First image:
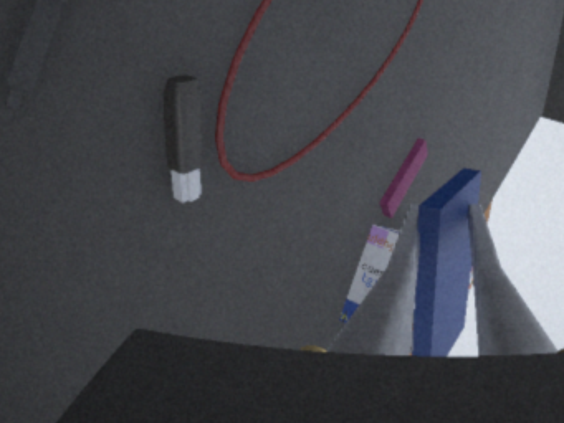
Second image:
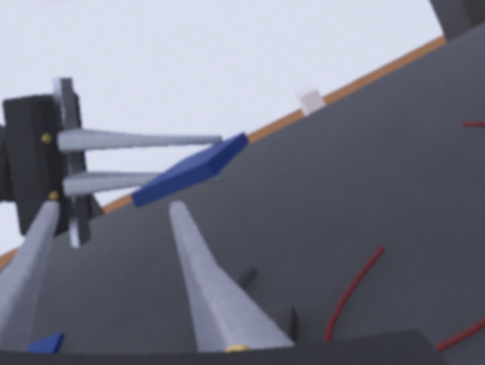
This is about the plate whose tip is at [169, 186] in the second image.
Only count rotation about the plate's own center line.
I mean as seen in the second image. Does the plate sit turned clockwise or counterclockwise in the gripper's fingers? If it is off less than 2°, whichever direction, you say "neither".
Counterclockwise
